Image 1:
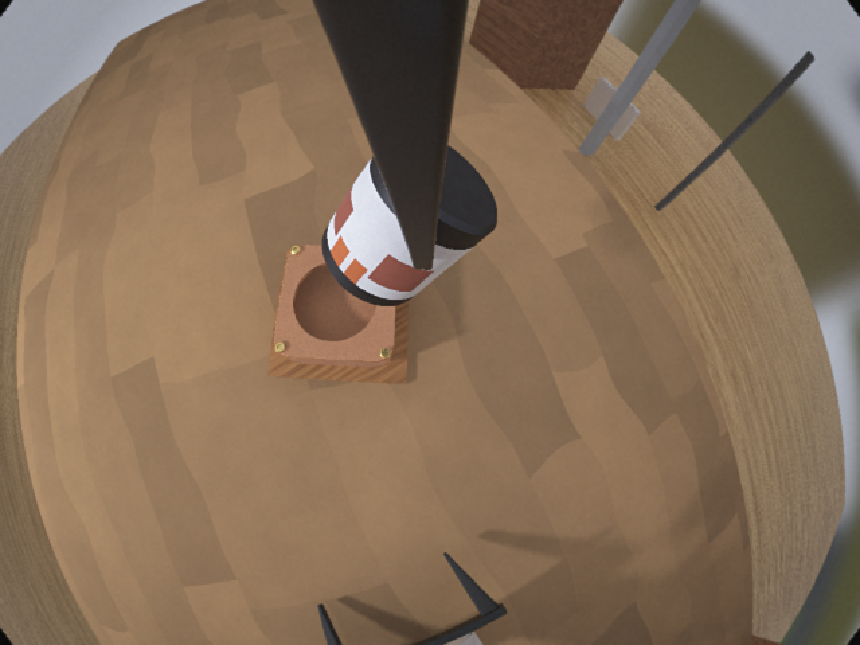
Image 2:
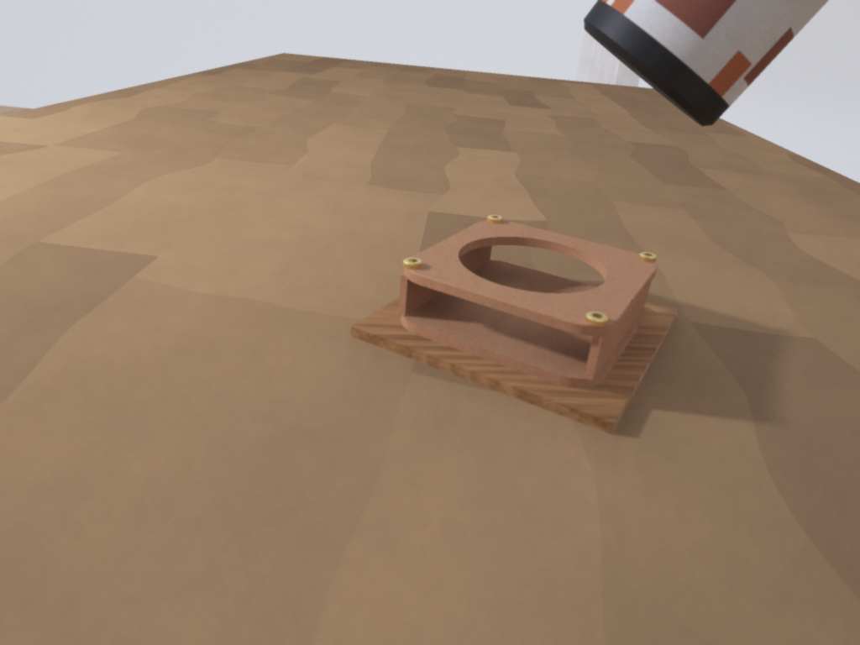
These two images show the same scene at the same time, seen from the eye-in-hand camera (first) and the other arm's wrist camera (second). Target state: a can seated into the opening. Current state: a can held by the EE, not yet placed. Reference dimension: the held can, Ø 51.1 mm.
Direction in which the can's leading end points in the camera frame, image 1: [-0.59, 0.41, 0.69]
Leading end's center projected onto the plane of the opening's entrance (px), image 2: (596,286)
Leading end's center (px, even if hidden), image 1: (372,258)
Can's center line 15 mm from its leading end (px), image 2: (679,34)
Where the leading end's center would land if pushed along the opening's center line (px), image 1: (374,310)
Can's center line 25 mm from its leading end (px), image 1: (401,225)
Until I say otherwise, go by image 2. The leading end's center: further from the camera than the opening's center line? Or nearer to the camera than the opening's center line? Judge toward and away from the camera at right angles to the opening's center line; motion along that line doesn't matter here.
Nearer
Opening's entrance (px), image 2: (532,262)
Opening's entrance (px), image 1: (334,299)
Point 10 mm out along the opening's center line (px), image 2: (536,237)
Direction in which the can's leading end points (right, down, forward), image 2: [-0.57, 0.69, 0.44]
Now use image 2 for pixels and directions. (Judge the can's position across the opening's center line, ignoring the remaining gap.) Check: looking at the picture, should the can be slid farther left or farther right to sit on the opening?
Farther left
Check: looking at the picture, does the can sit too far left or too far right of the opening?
Too far right
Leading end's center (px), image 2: (643,77)
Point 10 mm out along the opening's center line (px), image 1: (332,293)
